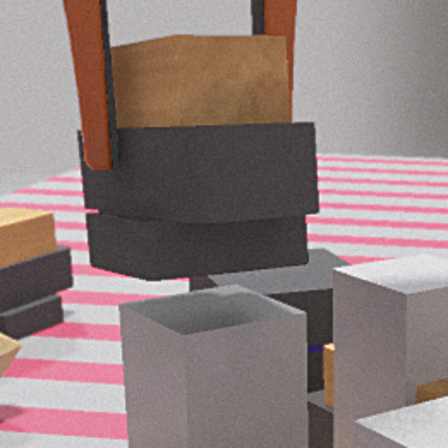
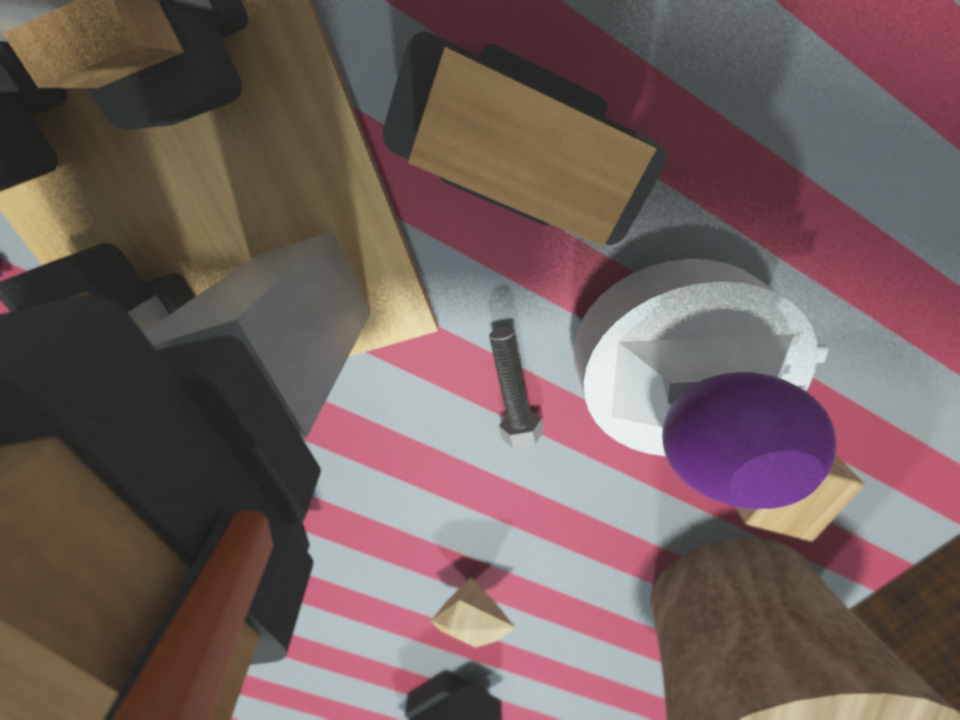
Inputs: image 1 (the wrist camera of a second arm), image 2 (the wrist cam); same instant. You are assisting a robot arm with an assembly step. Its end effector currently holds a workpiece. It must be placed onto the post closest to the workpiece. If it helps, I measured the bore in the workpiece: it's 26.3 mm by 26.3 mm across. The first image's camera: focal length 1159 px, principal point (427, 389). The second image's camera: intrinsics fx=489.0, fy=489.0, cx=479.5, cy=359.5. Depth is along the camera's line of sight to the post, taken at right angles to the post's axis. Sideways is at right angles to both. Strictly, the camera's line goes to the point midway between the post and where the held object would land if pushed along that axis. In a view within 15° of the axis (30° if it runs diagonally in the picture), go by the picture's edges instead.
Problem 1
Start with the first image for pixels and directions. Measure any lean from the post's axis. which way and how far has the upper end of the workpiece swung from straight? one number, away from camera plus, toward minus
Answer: +7°

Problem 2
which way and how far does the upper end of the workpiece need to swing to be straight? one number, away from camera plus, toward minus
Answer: -7°

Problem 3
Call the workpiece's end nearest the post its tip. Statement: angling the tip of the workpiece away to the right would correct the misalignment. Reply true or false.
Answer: false

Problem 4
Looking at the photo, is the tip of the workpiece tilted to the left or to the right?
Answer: To the right.

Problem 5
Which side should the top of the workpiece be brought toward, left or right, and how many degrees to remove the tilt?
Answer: Right, 2°

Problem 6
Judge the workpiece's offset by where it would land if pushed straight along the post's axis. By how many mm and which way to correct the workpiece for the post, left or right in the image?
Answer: 2 mm right

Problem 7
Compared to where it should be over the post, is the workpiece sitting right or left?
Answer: left
